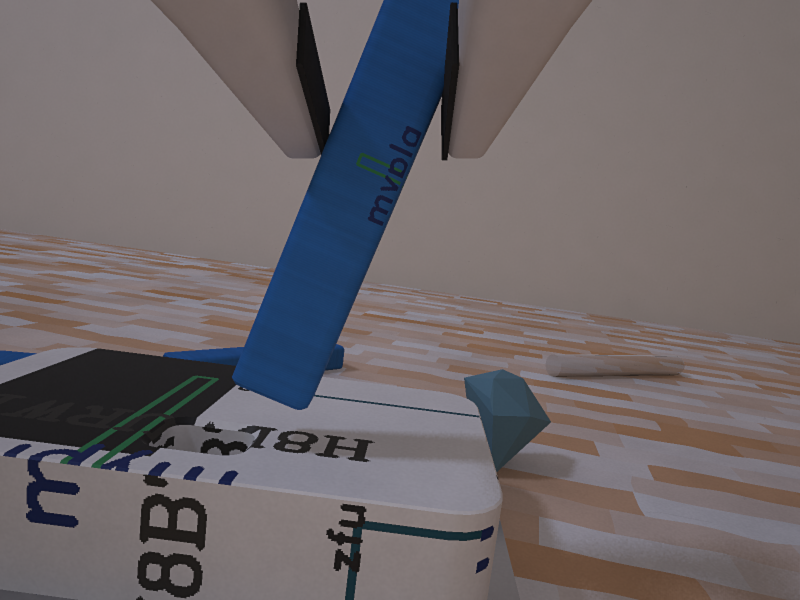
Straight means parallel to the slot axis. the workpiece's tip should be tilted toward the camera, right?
yes

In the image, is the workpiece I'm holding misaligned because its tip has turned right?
No

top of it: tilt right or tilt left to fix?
left

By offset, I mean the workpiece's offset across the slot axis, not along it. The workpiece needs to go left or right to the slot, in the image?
Left

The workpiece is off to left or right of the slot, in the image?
Right
